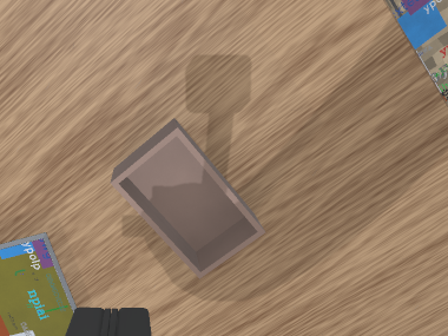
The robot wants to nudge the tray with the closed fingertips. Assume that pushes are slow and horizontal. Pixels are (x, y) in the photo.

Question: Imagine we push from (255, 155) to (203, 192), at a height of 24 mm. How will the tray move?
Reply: It slides along with almost no turn.
